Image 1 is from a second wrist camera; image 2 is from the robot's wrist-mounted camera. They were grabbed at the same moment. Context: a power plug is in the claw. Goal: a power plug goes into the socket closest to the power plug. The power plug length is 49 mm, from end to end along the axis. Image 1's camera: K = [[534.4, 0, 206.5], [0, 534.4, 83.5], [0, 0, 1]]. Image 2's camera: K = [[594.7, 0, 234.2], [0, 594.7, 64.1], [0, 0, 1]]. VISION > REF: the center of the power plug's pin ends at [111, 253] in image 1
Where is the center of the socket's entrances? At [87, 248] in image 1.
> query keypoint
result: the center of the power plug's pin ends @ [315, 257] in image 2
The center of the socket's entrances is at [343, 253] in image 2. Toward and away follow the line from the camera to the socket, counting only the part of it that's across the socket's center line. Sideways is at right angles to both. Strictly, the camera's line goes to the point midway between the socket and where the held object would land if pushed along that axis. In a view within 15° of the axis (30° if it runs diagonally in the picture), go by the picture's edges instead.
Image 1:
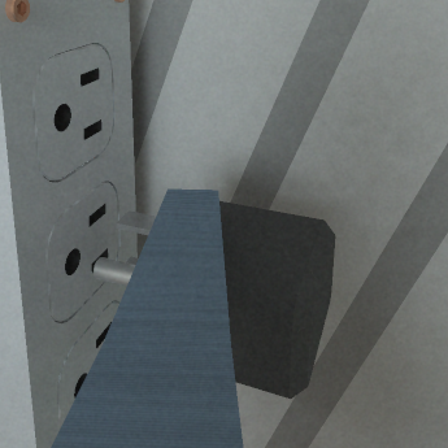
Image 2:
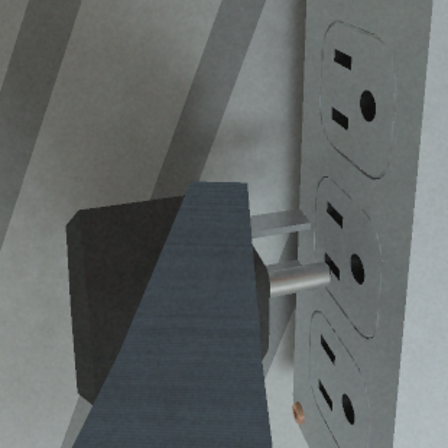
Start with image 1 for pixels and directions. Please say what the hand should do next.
It's lined up and straight, so slide it straight in.
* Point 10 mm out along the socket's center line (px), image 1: [123, 257]
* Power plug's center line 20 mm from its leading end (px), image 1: [189, 272]
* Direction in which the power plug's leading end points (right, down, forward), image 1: [-0.93, -0.09, 0.35]
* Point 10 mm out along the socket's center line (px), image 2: [300, 260]
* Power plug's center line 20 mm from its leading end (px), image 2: [223, 274]
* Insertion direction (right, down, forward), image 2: [0.96, -0.07, 0.28]
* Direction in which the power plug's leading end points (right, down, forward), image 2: [0.96, -0.07, 0.28]
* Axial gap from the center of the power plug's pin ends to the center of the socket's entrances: 7 mm
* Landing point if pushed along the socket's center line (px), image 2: [343, 252]
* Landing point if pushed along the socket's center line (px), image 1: [87, 248]

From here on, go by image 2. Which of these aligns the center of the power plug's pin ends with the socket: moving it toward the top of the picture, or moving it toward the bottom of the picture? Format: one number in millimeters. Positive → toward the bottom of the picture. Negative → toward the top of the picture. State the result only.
0
